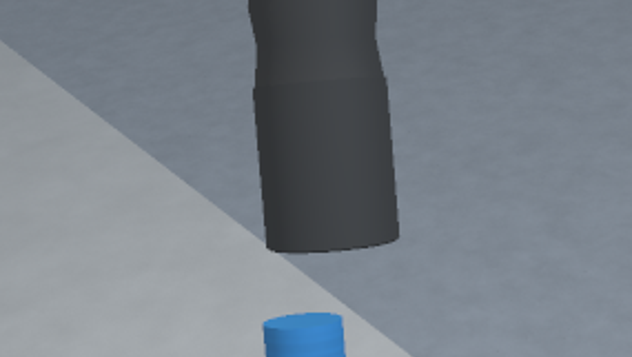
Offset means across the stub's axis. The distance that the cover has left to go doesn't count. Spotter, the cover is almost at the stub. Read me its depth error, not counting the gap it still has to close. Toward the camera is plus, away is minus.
-4 mm
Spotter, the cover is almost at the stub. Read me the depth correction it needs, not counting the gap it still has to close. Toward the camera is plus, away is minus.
+4 mm
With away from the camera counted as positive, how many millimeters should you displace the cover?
-4 mm
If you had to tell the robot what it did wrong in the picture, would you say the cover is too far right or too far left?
I'd say it's too far right.
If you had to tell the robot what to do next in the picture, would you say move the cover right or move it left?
I'd say move it left.
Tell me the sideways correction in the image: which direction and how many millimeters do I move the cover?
Left, 5 mm
